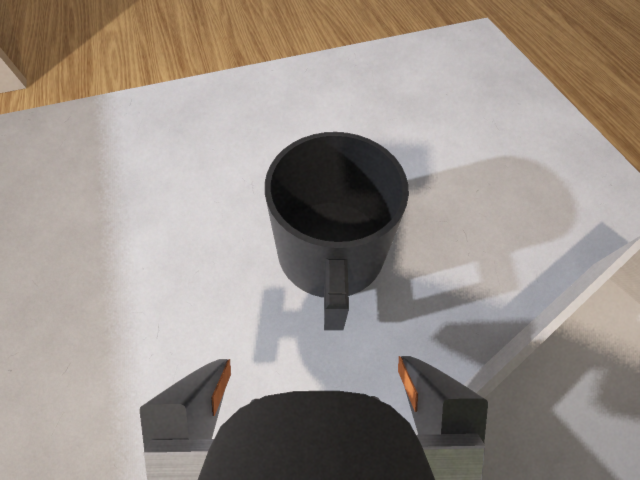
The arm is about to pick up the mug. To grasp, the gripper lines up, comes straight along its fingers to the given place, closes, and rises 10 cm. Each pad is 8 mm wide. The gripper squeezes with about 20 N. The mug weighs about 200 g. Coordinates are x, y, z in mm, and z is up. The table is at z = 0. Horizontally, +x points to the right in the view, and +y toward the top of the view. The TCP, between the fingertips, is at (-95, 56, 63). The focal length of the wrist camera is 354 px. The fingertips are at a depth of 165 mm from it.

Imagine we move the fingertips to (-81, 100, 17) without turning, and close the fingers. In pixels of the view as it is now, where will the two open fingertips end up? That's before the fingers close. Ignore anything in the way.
(275, 305) and (397, 303)

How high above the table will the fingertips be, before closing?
17 mm

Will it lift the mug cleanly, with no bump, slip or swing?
Yes.

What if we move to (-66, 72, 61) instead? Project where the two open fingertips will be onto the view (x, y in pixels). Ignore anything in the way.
(293, 333) and (450, 330)

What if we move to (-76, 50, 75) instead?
(266, 375) and (447, 372)

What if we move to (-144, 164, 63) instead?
(171, 180) and (299, 179)

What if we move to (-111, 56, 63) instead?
(195, 366) and (363, 363)

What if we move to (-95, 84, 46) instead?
(243, 317) and (386, 315)

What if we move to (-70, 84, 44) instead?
(290, 318) and (430, 316)
